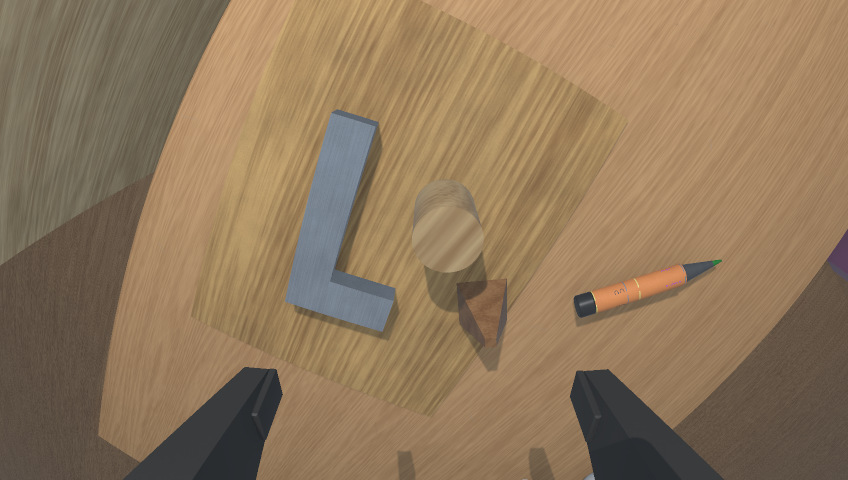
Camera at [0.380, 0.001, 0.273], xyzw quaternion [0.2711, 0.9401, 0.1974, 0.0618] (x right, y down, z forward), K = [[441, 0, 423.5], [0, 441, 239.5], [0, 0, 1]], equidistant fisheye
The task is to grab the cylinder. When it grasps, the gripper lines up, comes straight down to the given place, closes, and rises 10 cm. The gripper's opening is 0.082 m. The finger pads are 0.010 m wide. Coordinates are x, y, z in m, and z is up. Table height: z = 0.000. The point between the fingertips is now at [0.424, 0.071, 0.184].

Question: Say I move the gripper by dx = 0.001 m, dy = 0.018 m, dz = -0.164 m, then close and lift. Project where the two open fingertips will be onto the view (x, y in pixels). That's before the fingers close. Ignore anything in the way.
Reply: [375, 219] and [507, 220]

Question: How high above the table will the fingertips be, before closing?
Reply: 0.019 m

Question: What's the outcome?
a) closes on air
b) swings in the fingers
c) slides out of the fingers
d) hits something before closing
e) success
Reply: e

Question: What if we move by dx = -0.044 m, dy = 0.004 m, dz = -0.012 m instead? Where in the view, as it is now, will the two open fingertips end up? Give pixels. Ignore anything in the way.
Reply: [421, 303] and [691, 297]

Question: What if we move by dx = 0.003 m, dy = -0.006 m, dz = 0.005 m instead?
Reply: [253, 381] and [558, 386]

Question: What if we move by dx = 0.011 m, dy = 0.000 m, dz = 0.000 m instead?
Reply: [254, 393] and [537, 400]

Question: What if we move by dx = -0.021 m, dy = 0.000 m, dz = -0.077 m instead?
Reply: [370, 236] and [566, 237]

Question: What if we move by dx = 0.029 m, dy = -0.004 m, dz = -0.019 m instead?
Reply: [229, 364] and [470, 374]

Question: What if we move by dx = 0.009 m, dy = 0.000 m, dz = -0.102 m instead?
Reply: [326, 246] and [496, 247]

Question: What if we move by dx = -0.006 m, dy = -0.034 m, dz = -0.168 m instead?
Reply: [337, 143] and [475, 143]

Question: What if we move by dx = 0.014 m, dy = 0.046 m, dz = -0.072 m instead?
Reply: [365, 353] and [539, 353]
